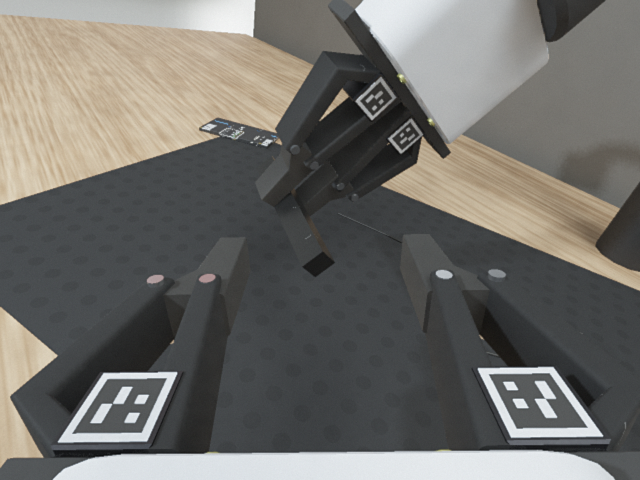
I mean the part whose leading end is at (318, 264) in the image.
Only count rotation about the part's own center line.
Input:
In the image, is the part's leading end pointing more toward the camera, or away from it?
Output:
Toward

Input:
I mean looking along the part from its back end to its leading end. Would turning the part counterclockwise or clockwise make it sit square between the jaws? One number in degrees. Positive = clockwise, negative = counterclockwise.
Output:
9

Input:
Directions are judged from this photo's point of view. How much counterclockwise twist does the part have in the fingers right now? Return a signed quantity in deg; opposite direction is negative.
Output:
-9
